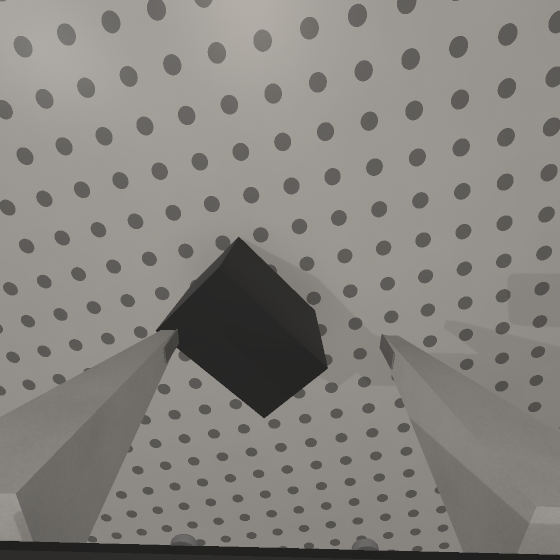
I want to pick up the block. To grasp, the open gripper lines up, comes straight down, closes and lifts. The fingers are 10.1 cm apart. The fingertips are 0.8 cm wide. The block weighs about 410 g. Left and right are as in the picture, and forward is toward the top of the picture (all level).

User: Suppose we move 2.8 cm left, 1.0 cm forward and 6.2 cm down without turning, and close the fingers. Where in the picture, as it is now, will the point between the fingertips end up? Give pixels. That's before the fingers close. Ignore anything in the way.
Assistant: (238, 278)

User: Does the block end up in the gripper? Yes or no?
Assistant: No
